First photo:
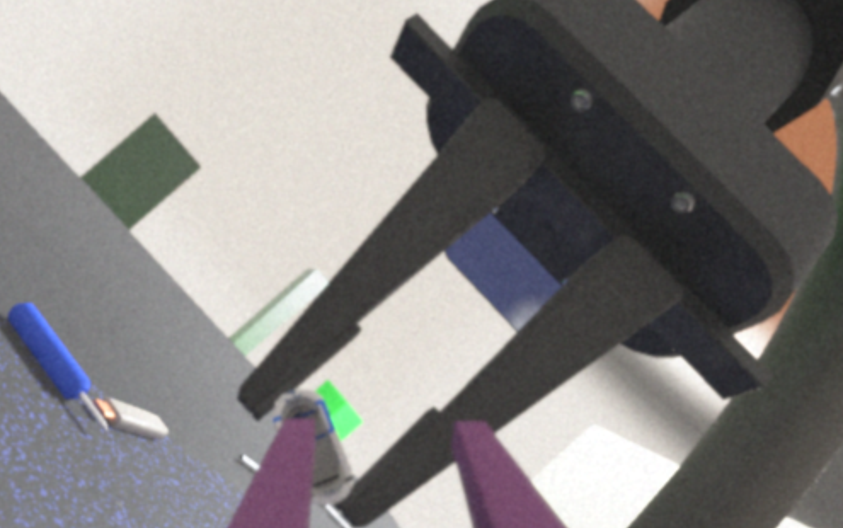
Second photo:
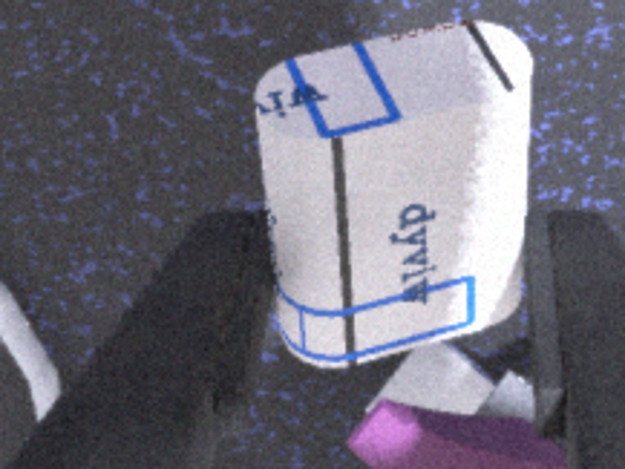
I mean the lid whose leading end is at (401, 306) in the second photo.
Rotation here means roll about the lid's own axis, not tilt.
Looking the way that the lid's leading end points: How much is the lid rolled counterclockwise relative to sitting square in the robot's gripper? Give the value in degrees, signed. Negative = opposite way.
21
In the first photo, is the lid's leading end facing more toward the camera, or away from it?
Toward
